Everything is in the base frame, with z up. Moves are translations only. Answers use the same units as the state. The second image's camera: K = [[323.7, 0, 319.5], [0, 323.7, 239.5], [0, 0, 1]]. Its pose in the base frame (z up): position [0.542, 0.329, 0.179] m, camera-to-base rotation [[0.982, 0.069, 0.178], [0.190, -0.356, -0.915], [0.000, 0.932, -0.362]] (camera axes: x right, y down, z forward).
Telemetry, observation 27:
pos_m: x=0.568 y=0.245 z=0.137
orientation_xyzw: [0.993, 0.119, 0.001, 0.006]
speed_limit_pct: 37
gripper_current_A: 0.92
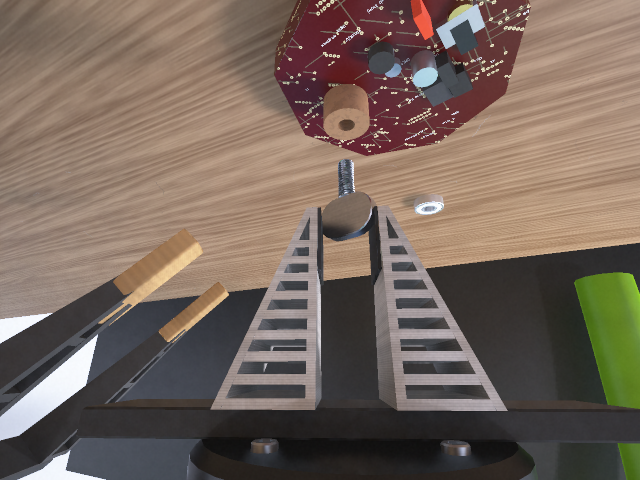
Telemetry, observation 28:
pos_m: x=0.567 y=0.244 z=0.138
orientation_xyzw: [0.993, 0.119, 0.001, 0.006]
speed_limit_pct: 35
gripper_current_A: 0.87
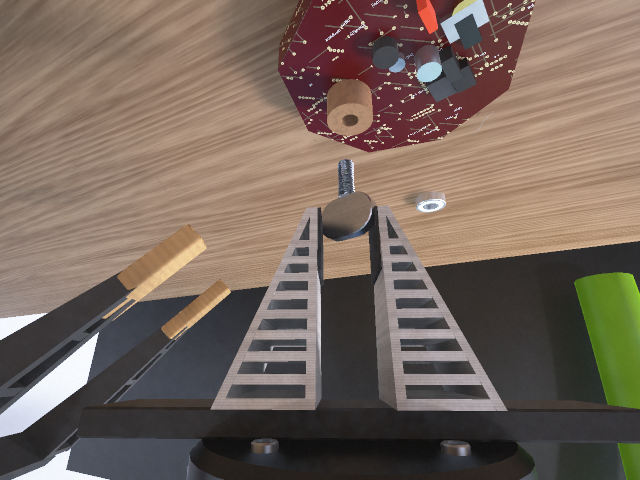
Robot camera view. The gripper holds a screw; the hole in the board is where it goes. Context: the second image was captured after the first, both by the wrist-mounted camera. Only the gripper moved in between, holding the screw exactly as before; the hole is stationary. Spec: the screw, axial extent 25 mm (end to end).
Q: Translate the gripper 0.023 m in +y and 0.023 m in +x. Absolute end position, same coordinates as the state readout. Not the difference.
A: x=0.590 y=0.267 z=0.138
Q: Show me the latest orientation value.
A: [0.993, 0.119, 0.001, 0.006]
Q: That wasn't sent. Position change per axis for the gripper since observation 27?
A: x=-0.001 y=-0.001 z=0.001
